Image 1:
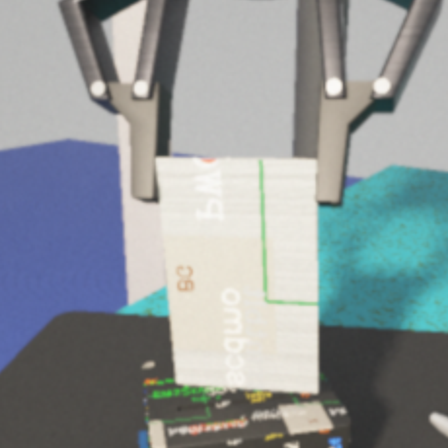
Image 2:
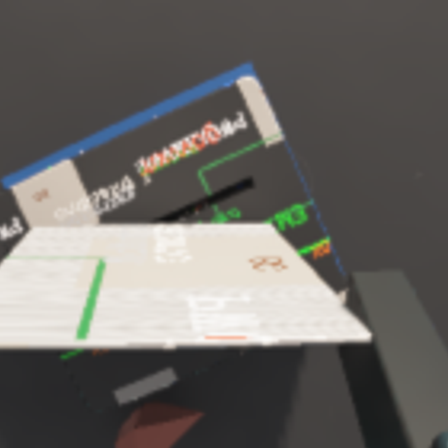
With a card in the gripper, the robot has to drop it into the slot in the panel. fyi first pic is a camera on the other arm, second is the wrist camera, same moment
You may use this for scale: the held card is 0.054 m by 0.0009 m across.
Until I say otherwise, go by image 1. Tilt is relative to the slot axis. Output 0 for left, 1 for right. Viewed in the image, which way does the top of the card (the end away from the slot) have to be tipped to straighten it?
1
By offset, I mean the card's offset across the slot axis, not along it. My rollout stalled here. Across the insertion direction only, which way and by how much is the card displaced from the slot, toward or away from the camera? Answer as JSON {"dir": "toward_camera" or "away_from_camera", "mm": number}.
{"dir": "toward_camera", "mm": 1.3}
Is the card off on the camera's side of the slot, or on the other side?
the camera's side
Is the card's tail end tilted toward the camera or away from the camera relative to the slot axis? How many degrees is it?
1 degree away
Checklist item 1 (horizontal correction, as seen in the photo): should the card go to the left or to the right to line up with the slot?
Right
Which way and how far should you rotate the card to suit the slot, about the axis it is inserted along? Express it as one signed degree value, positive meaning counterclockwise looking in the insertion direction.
+24°
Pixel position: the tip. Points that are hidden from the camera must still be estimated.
[246, 388]
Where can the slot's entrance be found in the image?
[251, 400]
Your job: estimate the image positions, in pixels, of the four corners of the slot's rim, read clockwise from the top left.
[177, 406], [320, 390], [322, 394], [177, 410]
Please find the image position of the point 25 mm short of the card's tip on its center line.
[243, 327]
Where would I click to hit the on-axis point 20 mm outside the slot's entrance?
[252, 353]
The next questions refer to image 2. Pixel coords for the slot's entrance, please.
[145, 230]
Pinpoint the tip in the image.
[151, 227]
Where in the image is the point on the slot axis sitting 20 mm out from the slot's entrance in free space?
[139, 246]
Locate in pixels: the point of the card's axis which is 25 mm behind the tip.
[151, 248]
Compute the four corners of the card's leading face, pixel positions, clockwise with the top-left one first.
[39, 226], [262, 223], [262, 227], [40, 230]
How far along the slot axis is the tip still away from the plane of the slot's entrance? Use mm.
6.2 mm
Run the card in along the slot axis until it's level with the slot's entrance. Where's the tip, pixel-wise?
[152, 222]
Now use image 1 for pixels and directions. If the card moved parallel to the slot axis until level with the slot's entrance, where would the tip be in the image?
[246, 402]
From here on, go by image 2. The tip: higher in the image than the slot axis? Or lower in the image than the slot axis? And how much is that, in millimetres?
1.8 mm higher
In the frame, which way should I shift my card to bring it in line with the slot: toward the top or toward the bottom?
bottom
